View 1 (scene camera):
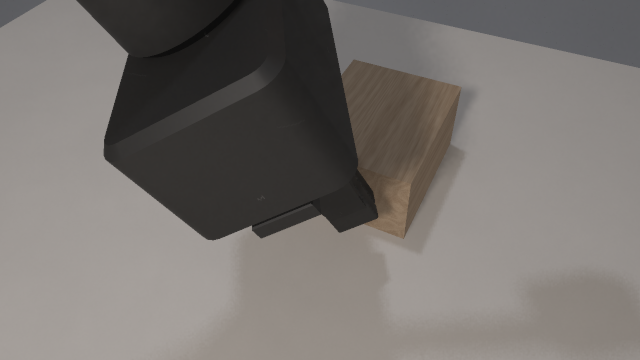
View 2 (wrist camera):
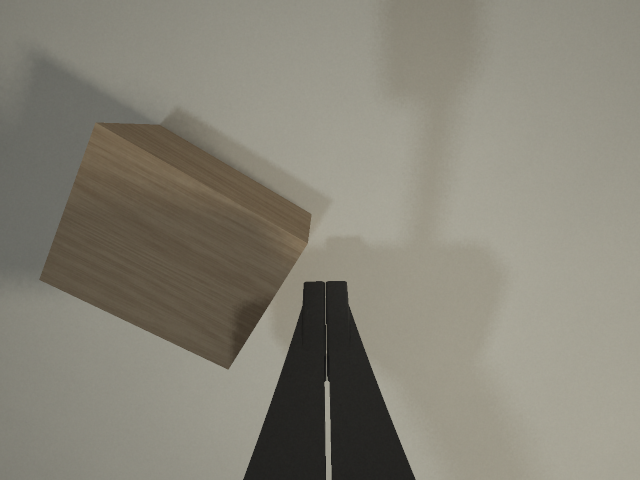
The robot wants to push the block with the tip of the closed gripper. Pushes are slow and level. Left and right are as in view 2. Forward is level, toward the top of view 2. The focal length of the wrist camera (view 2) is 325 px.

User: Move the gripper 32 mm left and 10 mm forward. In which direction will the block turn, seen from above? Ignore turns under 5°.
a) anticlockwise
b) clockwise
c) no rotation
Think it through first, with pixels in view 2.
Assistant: The push goes from (325, 295) to (240, 271).
In view 2, it goes mostly left.
The center of mass is at (192, 242). Projected to the push's height, it's at (180, 253).
The push's line passes through the center of mass.
Pushing left, through the center of mass, slides it with almost no turn.
Answer: c

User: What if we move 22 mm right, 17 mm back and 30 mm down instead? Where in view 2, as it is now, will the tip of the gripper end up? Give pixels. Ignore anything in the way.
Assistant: (370, 296)

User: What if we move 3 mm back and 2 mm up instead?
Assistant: (325, 305)

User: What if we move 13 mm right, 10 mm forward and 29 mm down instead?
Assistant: (353, 245)

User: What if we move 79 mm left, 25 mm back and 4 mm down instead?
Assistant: (139, 343)
